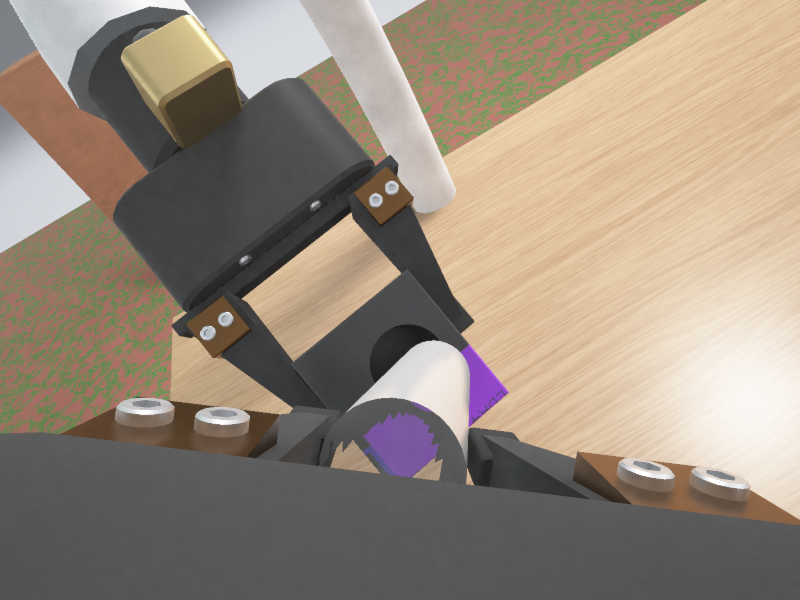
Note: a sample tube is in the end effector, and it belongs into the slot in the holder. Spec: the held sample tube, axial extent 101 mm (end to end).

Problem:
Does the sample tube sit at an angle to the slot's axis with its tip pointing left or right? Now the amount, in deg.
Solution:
12° right
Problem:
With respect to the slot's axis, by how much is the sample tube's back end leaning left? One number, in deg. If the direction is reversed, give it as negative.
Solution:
12
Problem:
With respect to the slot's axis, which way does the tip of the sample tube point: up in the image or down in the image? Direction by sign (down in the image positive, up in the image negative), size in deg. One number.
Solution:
-6
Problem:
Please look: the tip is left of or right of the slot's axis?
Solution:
Right
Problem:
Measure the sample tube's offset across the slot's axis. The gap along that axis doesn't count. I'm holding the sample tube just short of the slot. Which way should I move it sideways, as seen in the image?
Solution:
Left.
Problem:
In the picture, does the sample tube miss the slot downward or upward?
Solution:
It misses downward in the picture.
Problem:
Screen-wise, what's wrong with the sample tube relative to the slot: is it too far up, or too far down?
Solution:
It's too far down on the screen.
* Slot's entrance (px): (408,362)
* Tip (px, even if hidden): (434,375)
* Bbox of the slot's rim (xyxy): [369, 324, 446, 401]
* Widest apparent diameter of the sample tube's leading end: 65 px
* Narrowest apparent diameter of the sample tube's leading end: 63 px
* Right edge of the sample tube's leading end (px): (466,376)
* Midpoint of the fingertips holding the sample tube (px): (402,436)
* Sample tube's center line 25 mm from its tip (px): (428,389)
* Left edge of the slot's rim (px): (369,363)
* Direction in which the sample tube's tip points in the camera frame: [0.13, -0.02, 0.99]
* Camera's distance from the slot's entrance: 19.9 cm
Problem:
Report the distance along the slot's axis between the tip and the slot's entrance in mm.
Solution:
Hard to tell from nearly end-on: probably 0 to 17 mm. A look from the side would settle it.
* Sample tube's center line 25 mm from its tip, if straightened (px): (446,380)
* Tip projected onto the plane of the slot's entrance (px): (431,374)
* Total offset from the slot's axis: 9 mm
